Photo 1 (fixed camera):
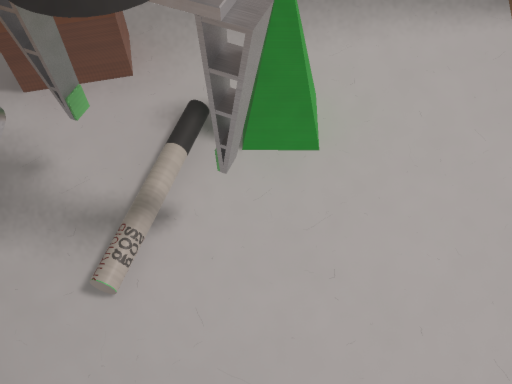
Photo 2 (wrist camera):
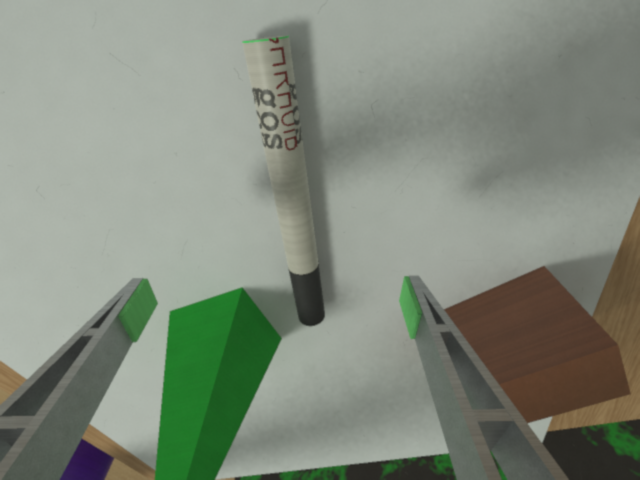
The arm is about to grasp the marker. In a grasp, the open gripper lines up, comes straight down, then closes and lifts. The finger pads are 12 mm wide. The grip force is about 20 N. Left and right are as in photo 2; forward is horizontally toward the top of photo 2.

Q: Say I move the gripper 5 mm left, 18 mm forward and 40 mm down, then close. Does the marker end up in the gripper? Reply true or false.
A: false

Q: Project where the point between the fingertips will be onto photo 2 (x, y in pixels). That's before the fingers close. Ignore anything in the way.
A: (273, 193)

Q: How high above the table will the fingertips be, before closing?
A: 13 mm

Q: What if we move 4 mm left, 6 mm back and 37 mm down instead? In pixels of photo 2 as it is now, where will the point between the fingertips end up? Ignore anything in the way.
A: (278, 243)

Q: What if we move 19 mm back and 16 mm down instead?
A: (284, 294)

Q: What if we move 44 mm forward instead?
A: (265, 171)

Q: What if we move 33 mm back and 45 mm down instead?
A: (290, 275)

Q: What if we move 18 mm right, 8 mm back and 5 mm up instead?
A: (327, 314)

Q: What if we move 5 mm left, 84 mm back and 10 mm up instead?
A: (278, 429)
